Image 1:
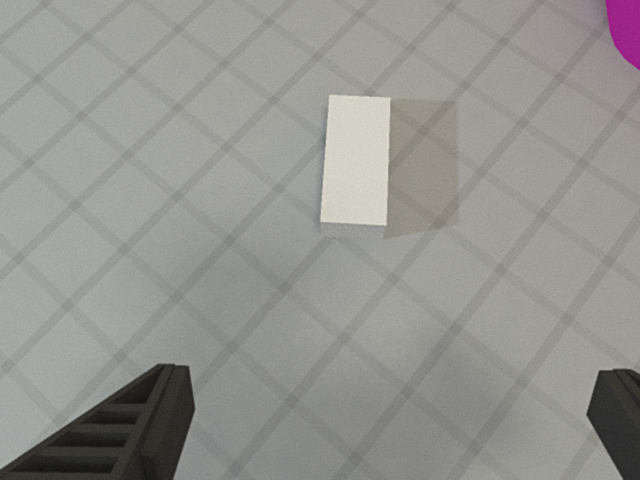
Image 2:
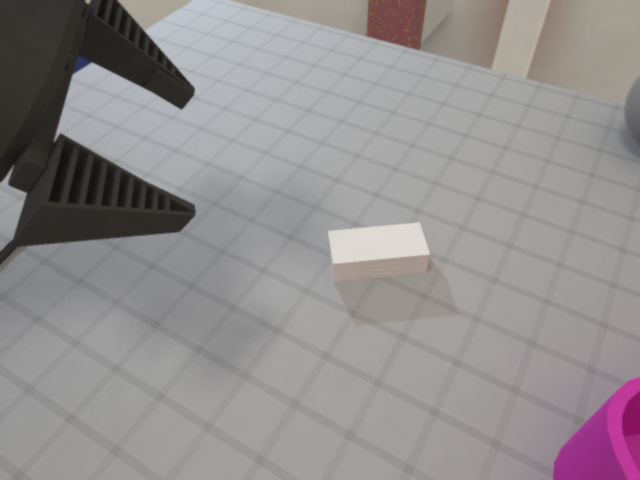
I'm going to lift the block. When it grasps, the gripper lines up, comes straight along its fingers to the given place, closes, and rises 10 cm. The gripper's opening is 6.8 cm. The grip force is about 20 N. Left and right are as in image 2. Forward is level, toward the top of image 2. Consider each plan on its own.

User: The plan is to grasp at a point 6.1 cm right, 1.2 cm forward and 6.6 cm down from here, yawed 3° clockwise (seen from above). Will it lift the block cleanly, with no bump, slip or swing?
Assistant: No

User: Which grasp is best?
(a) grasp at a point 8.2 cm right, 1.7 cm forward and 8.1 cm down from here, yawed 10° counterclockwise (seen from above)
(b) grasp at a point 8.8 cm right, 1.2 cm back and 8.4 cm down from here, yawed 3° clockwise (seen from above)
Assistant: (a)

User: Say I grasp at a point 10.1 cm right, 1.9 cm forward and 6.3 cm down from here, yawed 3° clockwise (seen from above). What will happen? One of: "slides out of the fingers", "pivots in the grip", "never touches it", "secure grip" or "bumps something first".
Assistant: never touches it

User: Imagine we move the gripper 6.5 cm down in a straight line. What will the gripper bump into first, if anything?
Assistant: Nothing

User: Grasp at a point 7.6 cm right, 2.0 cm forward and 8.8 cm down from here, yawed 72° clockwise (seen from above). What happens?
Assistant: A finger hits the table on the way in.
